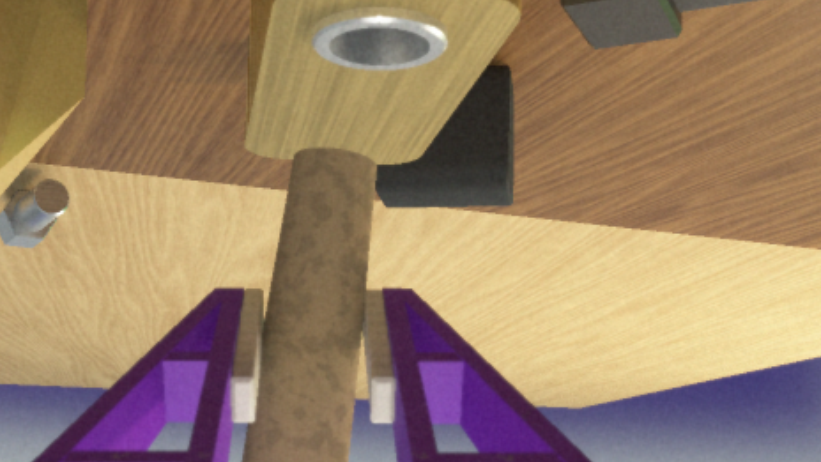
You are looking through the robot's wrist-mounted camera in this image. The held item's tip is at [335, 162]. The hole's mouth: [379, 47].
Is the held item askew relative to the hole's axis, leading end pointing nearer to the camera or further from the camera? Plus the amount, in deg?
2° further

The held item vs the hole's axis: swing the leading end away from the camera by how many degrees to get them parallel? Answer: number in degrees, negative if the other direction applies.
-2

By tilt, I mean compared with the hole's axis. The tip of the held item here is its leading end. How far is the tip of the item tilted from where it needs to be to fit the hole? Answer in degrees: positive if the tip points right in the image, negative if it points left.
+6°

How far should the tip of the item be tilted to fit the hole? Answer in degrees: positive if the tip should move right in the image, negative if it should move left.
-6°

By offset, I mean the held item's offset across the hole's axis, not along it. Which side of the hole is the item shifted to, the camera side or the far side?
The far side, 1.8 mm.

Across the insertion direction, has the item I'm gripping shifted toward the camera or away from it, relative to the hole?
It has shifted away from the camera.

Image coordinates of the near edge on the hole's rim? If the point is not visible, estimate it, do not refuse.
[380, 27]

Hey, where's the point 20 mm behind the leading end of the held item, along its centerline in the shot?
[314, 314]

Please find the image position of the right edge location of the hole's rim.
[430, 48]

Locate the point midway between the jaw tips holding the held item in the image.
[313, 307]

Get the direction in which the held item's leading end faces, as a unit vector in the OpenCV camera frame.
[0.13, -0.97, 0.19]

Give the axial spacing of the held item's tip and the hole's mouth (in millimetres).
14.7

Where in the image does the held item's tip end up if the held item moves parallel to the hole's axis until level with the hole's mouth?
[338, 51]

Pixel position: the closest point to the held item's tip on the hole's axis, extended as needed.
[376, 158]
